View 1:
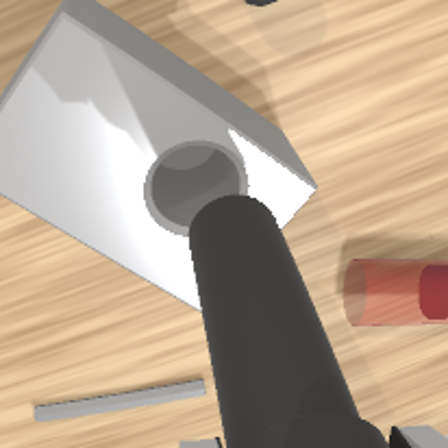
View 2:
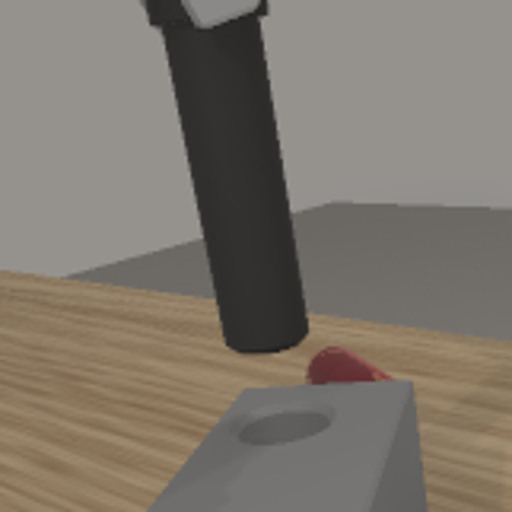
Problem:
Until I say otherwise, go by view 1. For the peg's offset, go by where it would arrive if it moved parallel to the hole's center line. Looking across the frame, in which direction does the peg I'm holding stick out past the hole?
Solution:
To the right.
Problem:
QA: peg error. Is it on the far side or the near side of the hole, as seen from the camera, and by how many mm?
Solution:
Far side, 3.6 mm
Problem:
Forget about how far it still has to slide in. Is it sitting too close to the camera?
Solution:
No
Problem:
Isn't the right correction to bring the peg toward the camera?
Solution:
Yes
